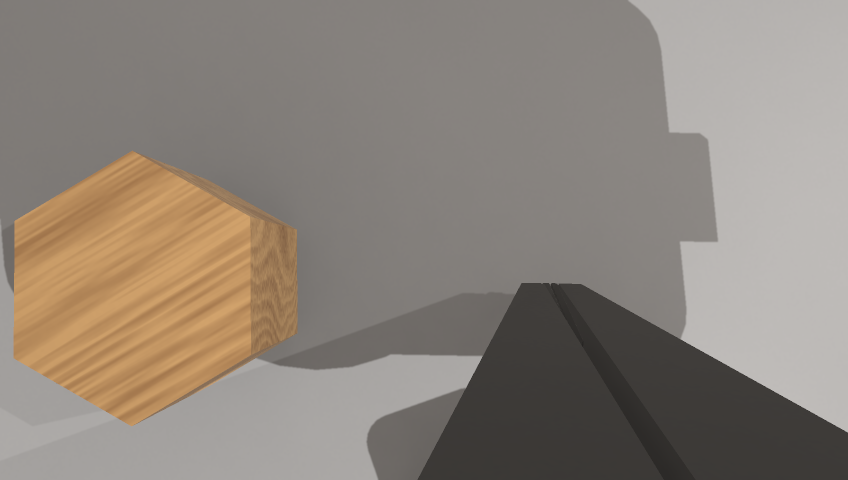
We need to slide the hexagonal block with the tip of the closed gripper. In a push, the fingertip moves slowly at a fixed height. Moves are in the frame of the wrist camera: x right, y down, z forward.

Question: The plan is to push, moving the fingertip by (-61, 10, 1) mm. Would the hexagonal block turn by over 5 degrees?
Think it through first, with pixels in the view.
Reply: The push goes from (547, 312) to (209, 368).
In the view, it goes mostly left.
The center of mass is at (175, 284). Projected to the push's height, it's at (194, 283).
The push's line passes below the center of mass.
Pushing left, below the center of mass, turns it clockwise.
Answer: Yes.

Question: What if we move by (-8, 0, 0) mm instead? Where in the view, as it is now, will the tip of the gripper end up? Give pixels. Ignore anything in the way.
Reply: (504, 312)
